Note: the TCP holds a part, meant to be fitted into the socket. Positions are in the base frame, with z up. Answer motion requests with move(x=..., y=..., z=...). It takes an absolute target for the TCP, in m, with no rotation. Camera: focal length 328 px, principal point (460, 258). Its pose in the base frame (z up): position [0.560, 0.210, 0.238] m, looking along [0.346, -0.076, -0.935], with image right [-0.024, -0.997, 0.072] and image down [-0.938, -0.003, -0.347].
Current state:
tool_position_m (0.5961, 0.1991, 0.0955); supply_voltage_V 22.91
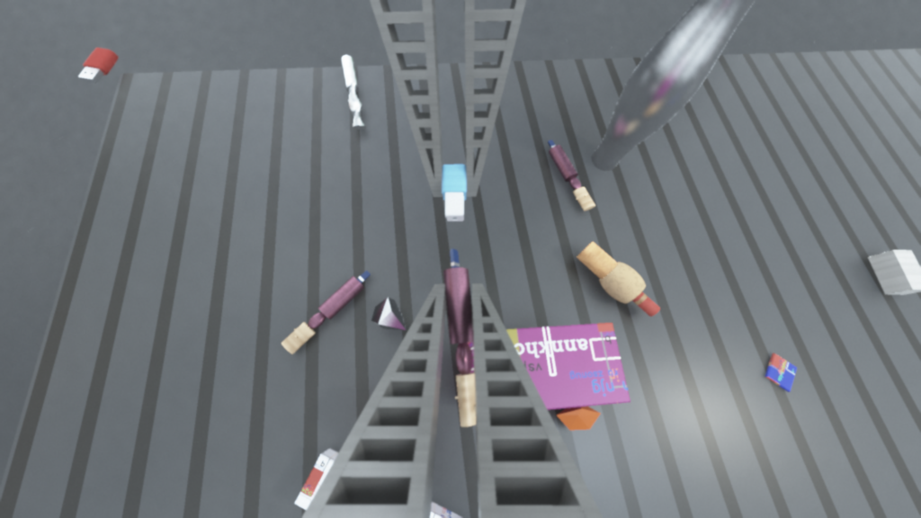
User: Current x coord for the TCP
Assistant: 0.5961 m
